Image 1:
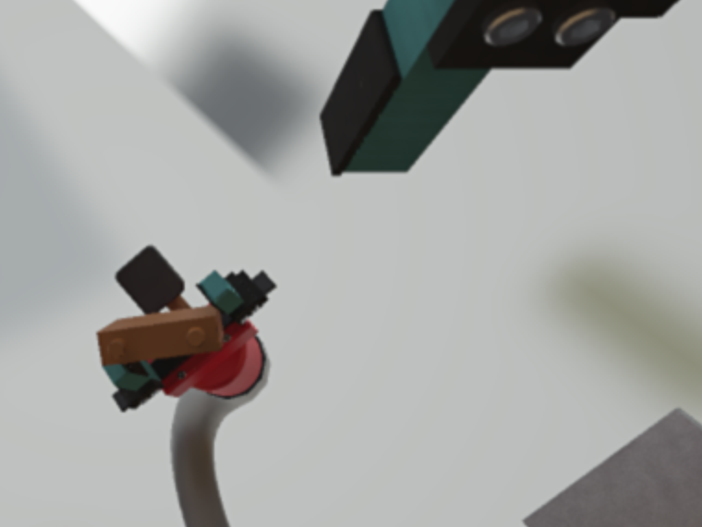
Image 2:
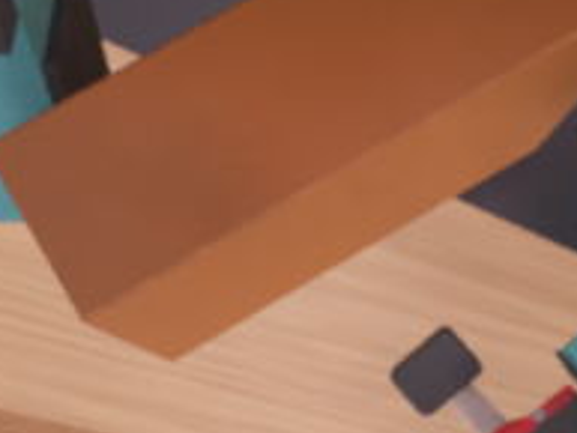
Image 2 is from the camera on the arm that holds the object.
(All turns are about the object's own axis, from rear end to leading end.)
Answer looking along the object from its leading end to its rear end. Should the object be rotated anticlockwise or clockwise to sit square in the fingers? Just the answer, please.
anticlockwise
